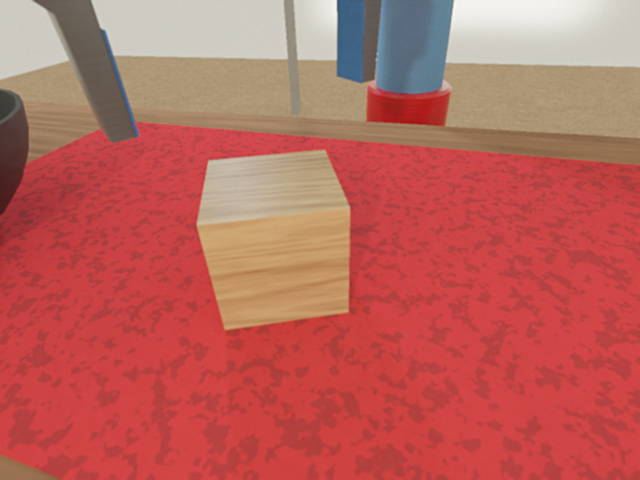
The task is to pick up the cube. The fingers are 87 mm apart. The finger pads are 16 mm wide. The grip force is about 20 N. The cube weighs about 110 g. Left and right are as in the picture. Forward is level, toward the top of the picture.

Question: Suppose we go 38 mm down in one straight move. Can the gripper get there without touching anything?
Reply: Yes
